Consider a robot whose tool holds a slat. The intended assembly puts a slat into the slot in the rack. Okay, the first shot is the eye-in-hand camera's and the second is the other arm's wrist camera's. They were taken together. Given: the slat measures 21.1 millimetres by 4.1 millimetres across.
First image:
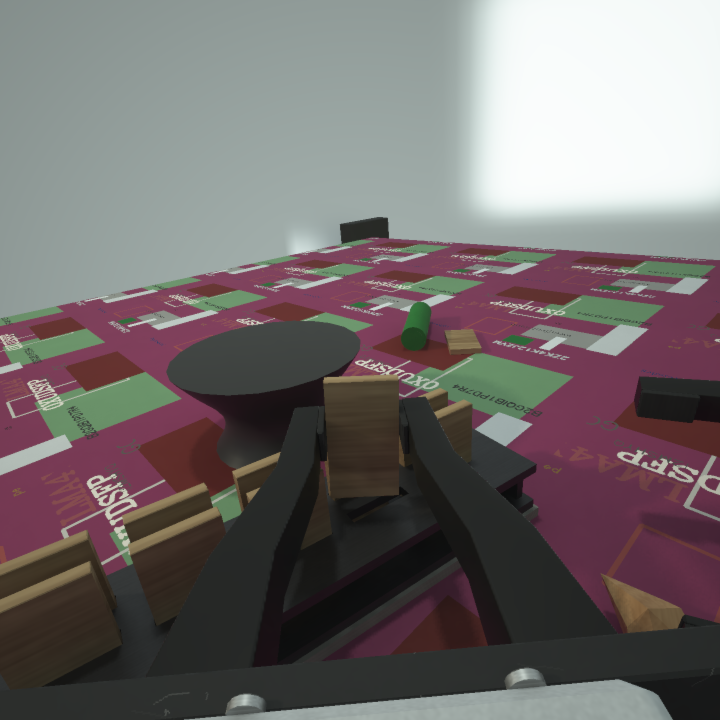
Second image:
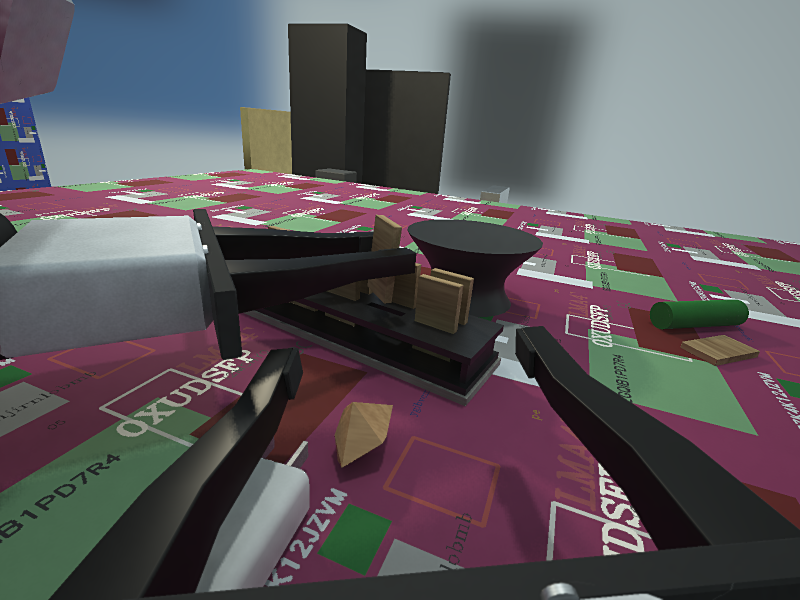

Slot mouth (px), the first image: (378, 503)
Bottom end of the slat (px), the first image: (364, 493)
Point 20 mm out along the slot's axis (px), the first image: (374, 451)
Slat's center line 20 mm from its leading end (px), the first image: (362, 436)
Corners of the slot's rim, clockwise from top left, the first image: (346, 514), (400, 486), (409, 493), (353, 522)
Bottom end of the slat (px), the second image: (378, 294)
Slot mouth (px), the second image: (386, 309)
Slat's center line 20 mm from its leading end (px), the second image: (383, 257)
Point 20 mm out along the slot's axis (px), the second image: (388, 272)
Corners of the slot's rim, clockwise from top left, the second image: (366, 304), (371, 302), (406, 313), (401, 316)
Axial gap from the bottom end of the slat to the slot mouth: 6.8 mm
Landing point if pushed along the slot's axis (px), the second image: (378, 306)
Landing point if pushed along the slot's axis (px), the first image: (366, 510)
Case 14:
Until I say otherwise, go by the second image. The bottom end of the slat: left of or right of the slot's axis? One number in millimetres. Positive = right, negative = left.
-4.0
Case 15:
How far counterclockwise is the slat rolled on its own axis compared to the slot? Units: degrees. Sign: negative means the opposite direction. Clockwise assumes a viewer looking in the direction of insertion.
-30
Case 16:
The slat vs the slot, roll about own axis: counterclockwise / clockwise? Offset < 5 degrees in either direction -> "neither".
Clockwise
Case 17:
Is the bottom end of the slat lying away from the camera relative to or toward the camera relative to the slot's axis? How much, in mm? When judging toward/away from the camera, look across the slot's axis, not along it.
2.5 mm away
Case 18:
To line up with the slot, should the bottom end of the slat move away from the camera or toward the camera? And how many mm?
2.5 mm toward
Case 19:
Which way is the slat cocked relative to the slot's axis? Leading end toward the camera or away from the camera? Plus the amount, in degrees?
1 degree away
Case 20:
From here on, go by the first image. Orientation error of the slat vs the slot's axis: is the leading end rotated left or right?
Left
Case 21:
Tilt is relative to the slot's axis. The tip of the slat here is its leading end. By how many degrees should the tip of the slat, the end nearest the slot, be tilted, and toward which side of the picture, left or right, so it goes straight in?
3° to the right
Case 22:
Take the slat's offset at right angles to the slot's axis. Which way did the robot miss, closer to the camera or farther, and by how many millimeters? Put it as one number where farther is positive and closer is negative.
-2.5 mm
